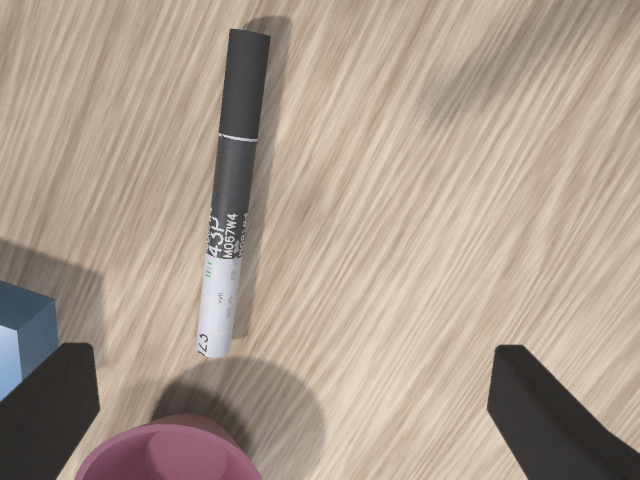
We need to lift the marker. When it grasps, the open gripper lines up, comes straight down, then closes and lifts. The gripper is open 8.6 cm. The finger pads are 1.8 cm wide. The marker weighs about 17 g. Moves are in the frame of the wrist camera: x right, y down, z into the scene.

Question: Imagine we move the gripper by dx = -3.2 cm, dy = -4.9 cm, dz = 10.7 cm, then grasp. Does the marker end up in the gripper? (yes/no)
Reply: yes

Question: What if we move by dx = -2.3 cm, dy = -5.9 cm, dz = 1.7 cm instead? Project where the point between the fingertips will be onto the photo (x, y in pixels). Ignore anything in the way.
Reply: (209, 126)

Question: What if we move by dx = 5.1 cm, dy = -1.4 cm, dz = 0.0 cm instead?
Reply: (532, 314)
